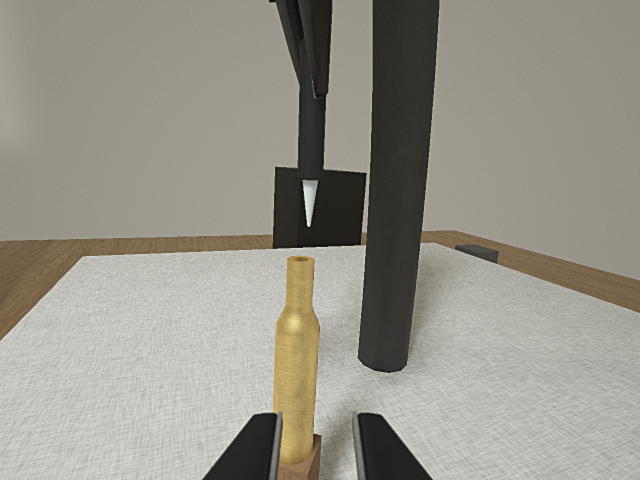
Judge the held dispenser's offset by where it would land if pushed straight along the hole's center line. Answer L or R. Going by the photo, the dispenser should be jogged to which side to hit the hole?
L

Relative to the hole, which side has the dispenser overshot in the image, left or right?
Right
